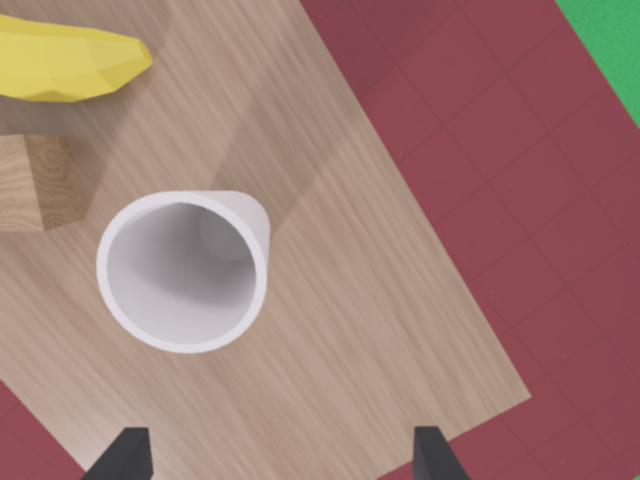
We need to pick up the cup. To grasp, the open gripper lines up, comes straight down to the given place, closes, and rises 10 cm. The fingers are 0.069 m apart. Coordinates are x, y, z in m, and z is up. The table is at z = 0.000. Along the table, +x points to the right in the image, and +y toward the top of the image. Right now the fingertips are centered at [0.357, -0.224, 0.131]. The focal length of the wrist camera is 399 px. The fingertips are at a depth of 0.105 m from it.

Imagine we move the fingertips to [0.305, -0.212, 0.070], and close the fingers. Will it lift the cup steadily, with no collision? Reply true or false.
false

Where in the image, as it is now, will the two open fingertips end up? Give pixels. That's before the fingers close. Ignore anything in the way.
[82, 316] and [252, 315]

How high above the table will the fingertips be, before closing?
0.070 m

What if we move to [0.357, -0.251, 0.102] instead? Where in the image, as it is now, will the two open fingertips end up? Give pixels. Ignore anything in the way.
[192, 456] and [389, 455]
